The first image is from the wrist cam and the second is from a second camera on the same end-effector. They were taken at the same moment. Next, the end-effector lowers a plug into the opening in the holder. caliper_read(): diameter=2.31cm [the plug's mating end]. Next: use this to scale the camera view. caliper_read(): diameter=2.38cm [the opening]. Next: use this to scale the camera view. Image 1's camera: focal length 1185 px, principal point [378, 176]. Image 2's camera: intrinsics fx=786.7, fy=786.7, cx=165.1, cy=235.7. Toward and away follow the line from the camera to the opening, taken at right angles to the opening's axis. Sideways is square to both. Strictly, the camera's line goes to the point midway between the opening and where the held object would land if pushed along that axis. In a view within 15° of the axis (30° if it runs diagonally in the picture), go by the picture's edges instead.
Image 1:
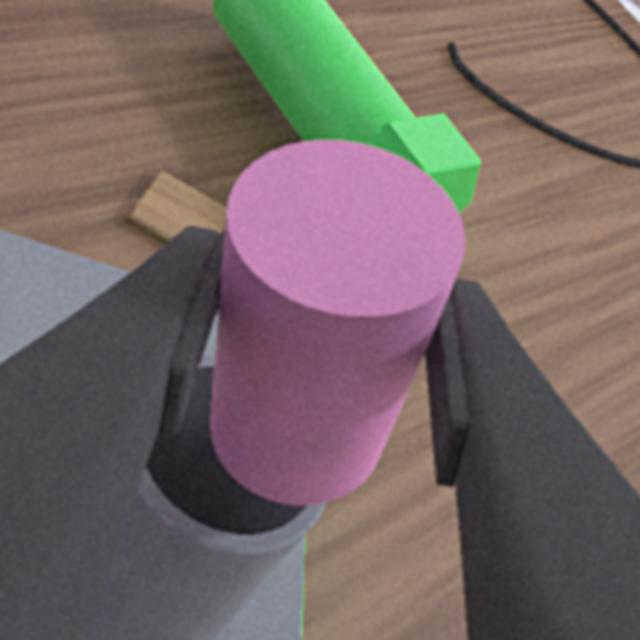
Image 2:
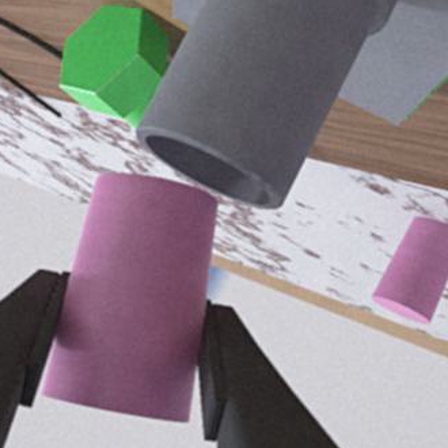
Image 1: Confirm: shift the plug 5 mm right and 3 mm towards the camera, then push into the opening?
Not yet. That move goes the wrong way. Swing the plug's back end 14 degrees right and 9 degrees away from the camera, pivoting on its tip. Shift the plug 5 mm left and 3 mm towards the camera. Then push it straight in.
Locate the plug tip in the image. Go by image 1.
[297, 427]
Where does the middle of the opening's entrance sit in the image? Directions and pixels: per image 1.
[230, 446]
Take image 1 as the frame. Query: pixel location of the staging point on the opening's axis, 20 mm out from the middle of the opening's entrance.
[297, 353]
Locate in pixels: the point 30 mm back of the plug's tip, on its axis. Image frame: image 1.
[337, 264]
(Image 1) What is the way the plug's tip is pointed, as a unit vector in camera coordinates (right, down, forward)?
[-0.19, 0.71, 0.68]
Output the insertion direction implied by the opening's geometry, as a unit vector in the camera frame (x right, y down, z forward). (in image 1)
[-0.46, 0.67, 0.59]
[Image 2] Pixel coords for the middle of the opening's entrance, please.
[207, 171]
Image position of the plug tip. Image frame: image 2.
[157, 191]
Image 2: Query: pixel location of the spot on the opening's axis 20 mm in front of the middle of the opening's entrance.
[153, 275]
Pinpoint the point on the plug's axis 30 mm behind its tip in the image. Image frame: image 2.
[122, 368]
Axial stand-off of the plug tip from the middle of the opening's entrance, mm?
7 mm
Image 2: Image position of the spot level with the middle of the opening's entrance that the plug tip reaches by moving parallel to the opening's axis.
[176, 155]
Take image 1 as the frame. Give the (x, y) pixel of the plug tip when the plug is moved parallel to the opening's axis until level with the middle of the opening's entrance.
[274, 458]
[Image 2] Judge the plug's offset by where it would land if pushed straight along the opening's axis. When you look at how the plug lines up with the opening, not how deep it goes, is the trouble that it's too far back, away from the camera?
Yes
